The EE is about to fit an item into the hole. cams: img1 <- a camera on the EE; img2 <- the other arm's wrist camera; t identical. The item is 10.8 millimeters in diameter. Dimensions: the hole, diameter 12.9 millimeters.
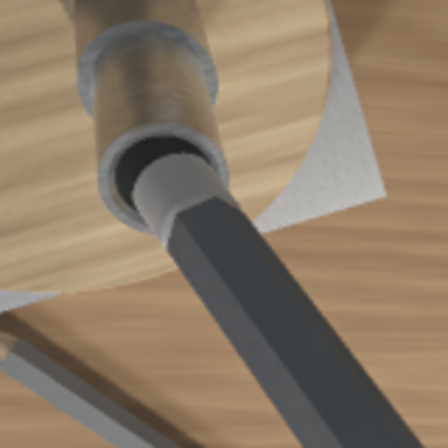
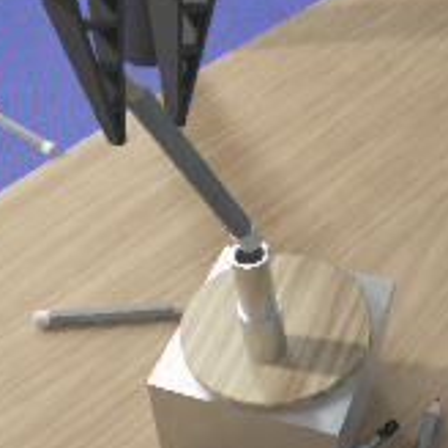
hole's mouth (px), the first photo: (165, 180)
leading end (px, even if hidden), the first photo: (171, 183)
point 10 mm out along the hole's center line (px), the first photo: (170, 213)
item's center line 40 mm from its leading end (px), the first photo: (311, 375)
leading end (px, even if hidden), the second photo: (252, 242)
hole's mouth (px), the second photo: (249, 253)
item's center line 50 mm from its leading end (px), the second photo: (196, 171)
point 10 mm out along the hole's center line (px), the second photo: (246, 236)
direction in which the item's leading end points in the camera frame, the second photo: [0.44, 0.60, 0.67]
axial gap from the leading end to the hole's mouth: 9 mm
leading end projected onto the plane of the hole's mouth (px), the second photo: (255, 256)
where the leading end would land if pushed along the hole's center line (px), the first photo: (166, 156)
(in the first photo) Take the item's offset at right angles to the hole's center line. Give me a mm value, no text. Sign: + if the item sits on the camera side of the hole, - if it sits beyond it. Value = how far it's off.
4
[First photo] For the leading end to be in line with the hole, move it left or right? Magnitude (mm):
left, 1 mm
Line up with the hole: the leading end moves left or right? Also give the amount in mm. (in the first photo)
left, 1 mm
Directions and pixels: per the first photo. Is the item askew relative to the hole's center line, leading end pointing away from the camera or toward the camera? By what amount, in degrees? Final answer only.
toward, 11.9 degrees
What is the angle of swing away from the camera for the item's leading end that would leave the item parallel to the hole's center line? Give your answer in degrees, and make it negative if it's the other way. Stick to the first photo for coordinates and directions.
11.9
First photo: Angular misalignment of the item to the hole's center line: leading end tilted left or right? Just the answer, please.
left
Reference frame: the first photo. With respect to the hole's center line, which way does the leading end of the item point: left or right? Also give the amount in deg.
left, 16.6 degrees
